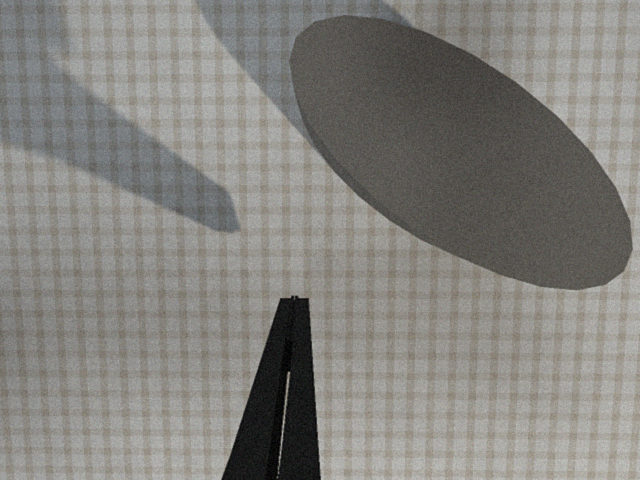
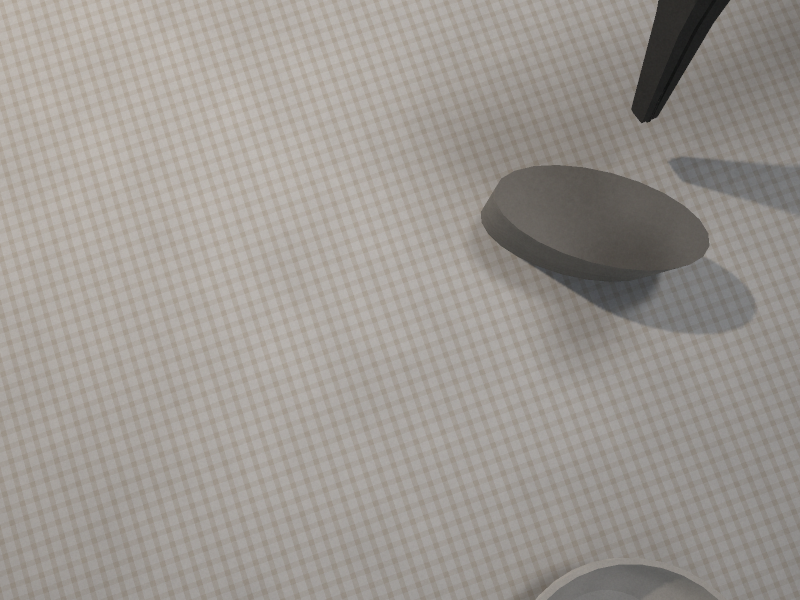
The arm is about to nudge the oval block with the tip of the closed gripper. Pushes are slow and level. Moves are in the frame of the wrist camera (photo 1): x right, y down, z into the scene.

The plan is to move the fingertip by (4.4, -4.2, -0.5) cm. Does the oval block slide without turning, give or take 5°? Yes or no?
Yes
